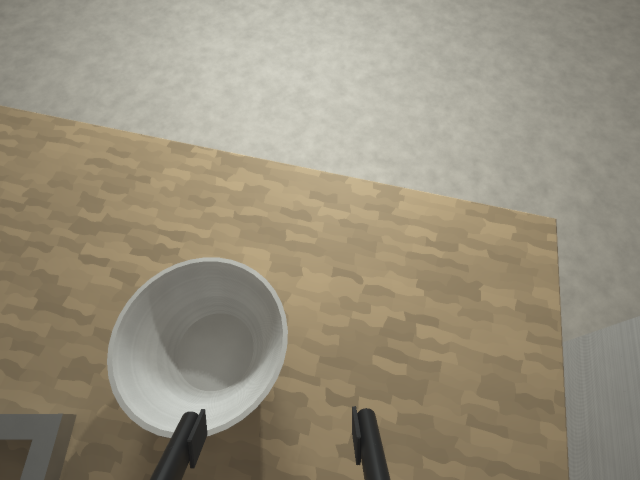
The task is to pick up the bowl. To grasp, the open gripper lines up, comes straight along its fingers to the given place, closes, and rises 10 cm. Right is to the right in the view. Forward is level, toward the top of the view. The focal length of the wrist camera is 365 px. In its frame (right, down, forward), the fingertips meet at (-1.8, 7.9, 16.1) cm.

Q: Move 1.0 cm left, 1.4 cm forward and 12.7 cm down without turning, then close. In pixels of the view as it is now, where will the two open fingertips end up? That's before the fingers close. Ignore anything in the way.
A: (241, 403) and (325, 401)

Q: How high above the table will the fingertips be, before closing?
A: 1.0 cm

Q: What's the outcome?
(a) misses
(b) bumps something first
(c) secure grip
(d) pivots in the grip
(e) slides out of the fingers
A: b

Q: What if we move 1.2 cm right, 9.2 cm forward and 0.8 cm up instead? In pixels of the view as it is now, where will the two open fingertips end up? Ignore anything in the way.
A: (249, 229) and (368, 227)

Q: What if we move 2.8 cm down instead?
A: (221, 421) and (347, 419)

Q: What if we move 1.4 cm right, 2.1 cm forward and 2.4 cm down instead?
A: (251, 377) and (373, 375)

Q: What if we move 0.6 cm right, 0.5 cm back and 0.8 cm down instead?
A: (222, 434) and (363, 431)

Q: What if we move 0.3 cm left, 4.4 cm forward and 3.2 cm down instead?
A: (226, 336) and (338, 334)

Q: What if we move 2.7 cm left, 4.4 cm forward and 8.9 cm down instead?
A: (212, 354) and (301, 352)

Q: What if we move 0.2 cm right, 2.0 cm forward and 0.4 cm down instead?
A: (218, 374) and (352, 372)
